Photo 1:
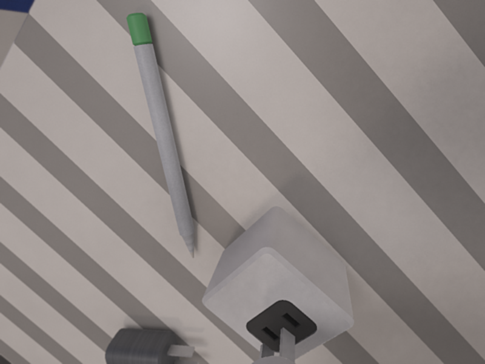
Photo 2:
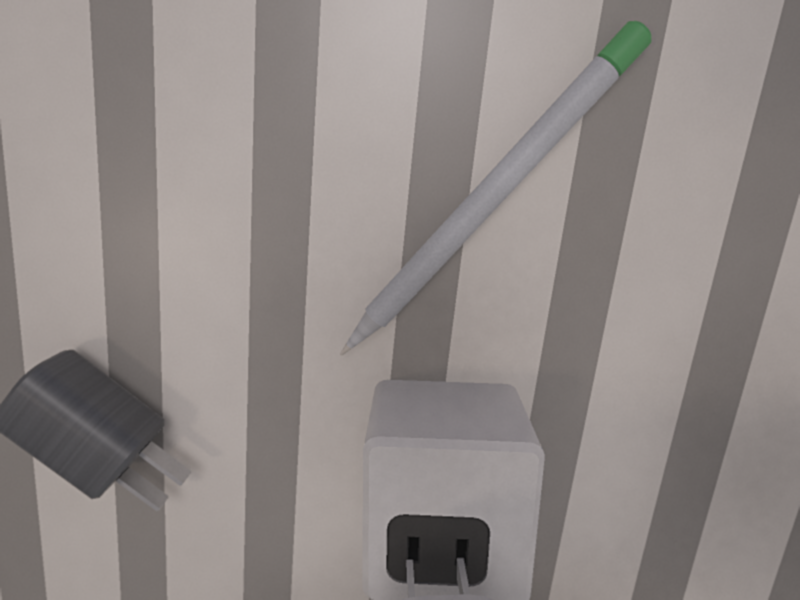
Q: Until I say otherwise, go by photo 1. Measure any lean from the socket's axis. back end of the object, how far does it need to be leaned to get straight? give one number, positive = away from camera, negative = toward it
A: +3°

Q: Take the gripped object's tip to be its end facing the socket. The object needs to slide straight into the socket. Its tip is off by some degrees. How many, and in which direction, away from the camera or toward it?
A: 3 degrees, away from the camera.

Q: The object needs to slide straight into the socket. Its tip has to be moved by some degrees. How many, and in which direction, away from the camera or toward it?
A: 3 degrees, toward the camera.

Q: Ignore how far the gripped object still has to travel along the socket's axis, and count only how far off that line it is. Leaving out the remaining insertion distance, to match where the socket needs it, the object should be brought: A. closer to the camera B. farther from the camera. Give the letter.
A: A

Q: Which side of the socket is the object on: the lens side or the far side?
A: the far side

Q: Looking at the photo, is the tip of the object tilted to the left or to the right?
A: To the left.

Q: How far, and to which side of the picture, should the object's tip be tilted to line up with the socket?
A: 2° to the right

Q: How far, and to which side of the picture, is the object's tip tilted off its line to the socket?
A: 2° to the left

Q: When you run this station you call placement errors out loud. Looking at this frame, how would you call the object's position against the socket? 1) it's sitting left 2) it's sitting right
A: 1

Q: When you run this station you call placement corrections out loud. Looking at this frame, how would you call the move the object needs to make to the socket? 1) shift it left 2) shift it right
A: 2

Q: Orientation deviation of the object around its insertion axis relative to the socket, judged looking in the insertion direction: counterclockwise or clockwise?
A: counterclockwise
